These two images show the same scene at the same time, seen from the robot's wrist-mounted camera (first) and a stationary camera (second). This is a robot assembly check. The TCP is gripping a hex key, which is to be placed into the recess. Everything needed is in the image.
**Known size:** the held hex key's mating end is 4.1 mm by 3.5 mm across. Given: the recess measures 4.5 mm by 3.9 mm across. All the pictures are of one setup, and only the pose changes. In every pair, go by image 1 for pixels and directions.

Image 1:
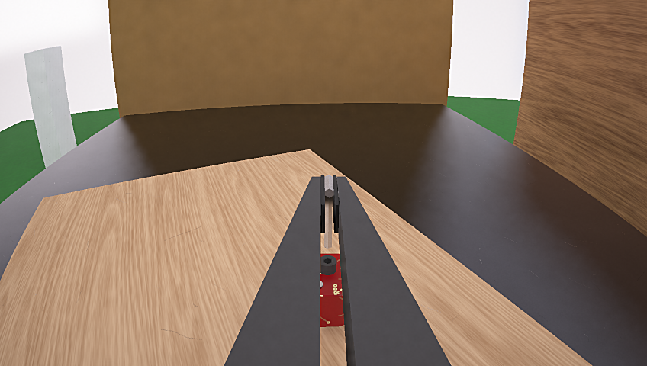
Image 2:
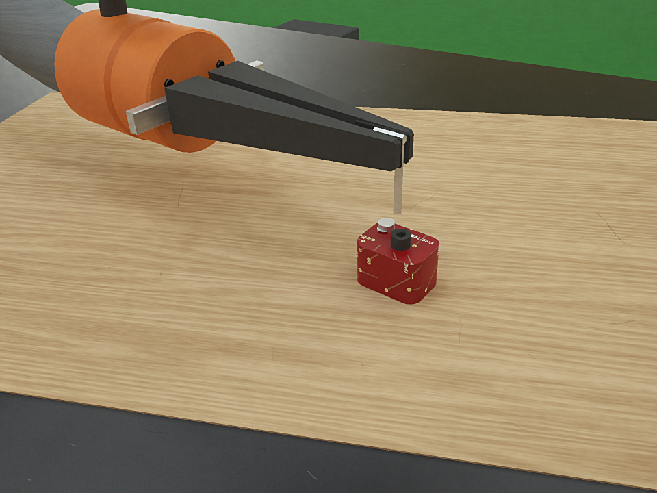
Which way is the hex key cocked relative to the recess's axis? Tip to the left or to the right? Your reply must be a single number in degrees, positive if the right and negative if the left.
0.0

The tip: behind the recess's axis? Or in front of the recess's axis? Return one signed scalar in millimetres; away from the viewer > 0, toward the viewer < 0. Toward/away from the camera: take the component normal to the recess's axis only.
-2

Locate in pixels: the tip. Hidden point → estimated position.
(327, 246)

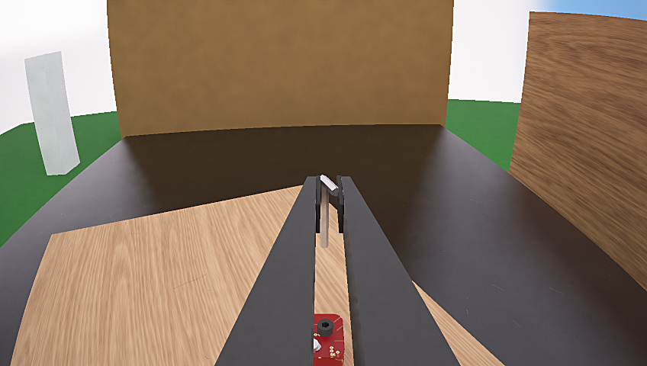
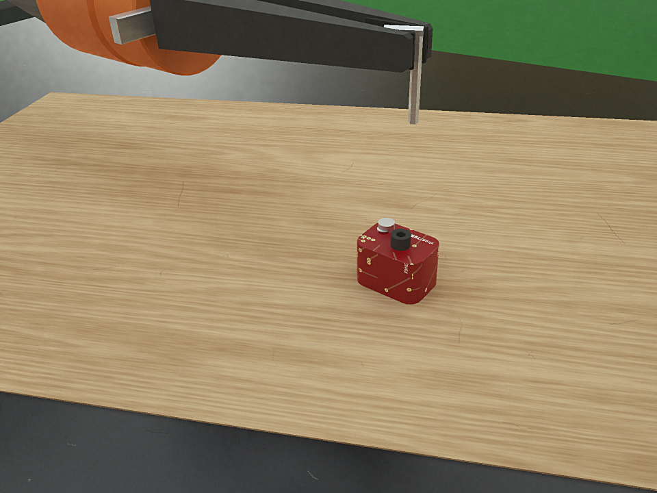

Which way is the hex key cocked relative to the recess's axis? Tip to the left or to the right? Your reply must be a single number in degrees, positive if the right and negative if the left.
0.2

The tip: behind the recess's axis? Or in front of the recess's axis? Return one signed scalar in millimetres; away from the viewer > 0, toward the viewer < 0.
3

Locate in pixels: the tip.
(324, 246)

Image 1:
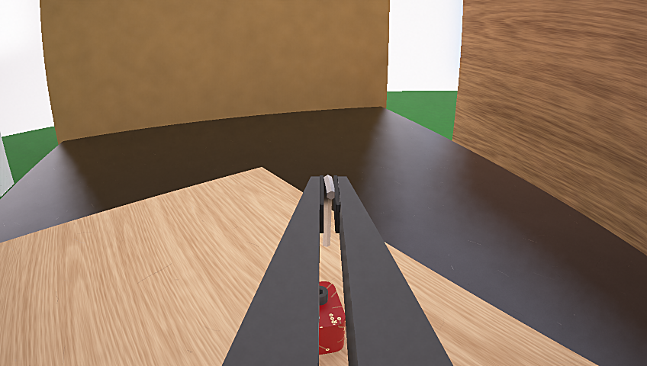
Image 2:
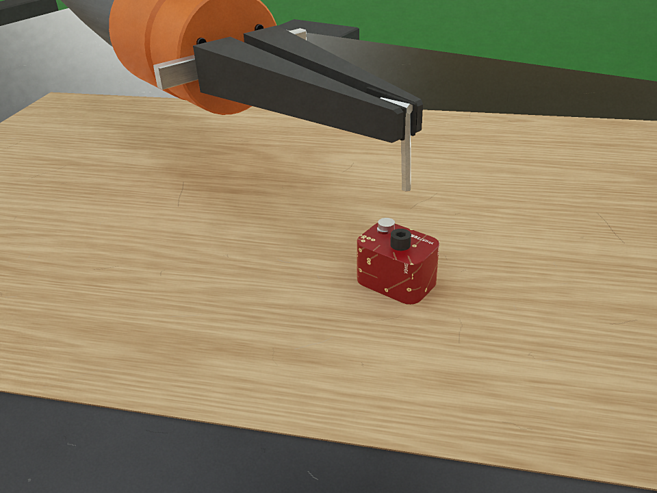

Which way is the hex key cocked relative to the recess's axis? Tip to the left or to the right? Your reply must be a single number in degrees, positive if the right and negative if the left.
-0.9

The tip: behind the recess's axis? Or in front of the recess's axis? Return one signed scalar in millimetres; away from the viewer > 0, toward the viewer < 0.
5

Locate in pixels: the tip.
(326, 244)

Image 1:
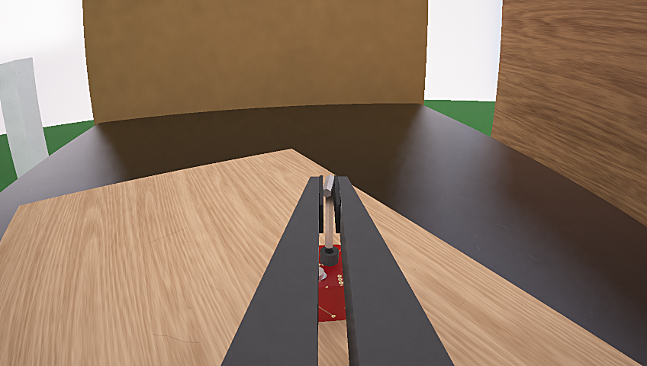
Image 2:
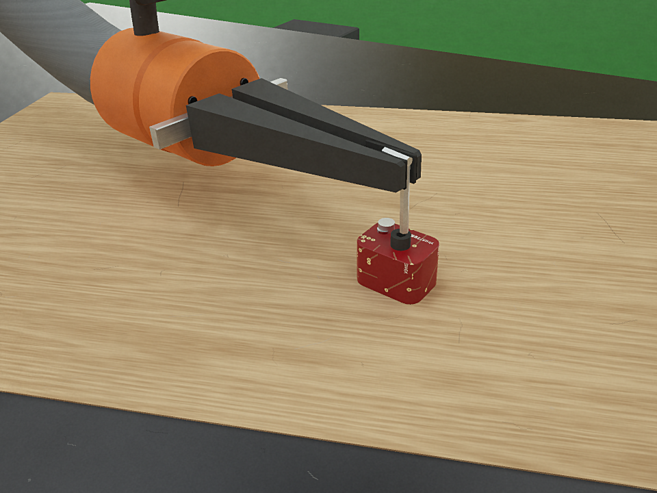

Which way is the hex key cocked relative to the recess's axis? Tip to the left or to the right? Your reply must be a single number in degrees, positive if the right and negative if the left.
-0.1

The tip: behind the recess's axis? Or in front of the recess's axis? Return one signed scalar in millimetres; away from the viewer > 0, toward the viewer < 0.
2

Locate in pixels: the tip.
(329, 246)

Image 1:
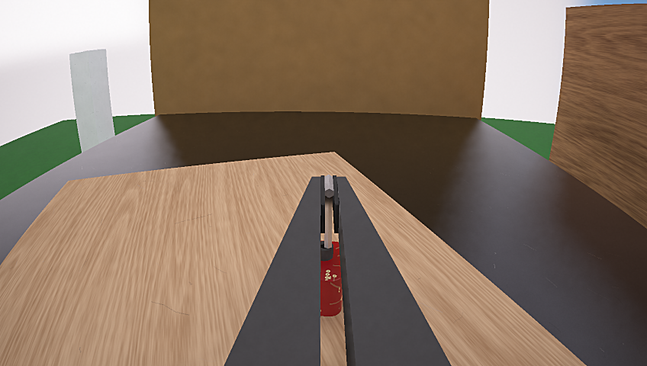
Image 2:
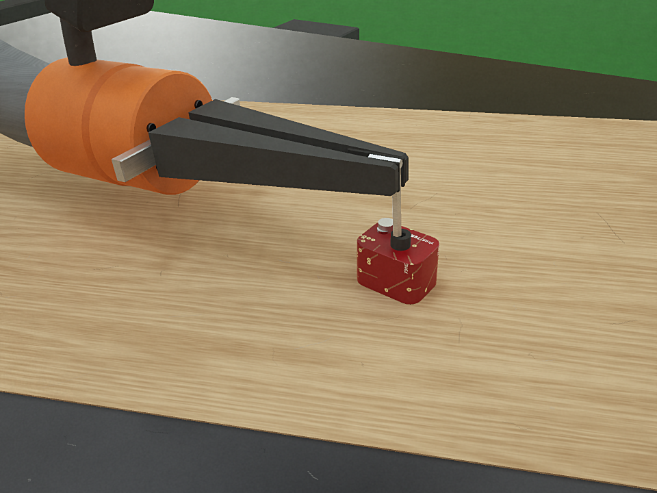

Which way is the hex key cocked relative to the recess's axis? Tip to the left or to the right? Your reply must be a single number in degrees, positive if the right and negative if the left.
0.4

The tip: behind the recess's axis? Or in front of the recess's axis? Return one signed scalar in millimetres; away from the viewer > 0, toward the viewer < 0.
-1

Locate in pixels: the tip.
(327, 246)

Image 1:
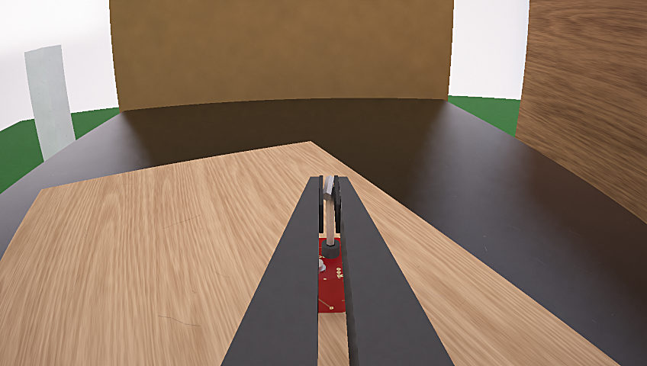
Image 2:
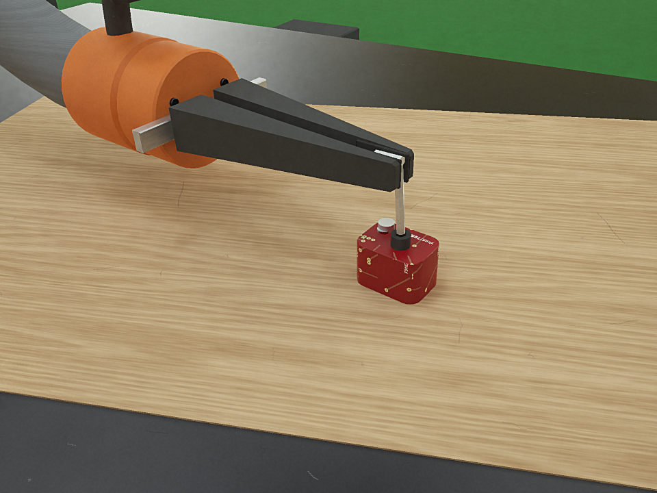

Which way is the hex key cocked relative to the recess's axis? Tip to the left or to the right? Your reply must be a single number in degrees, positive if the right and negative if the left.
1.3

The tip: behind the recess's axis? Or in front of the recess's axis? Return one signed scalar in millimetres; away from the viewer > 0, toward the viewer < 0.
0

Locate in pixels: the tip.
(330, 243)
